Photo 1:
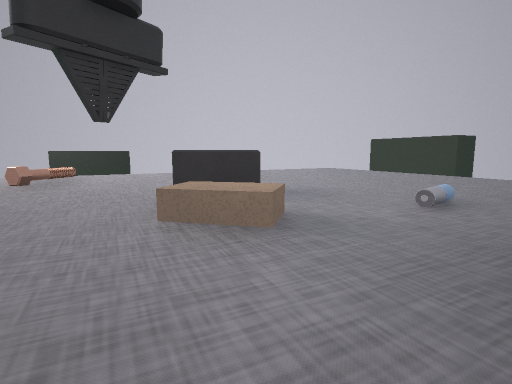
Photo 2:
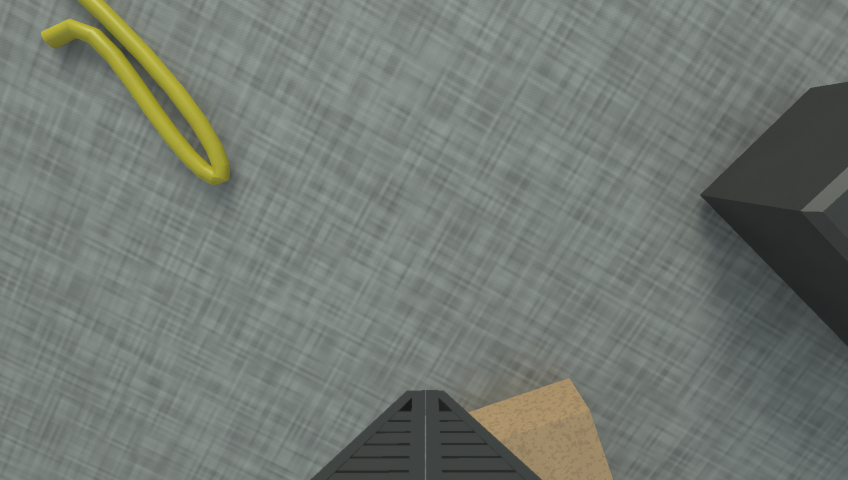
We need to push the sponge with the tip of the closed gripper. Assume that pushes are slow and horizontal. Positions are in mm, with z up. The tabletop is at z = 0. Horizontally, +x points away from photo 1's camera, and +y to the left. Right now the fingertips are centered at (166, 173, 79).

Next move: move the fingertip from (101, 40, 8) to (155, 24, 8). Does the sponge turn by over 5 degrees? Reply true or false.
true
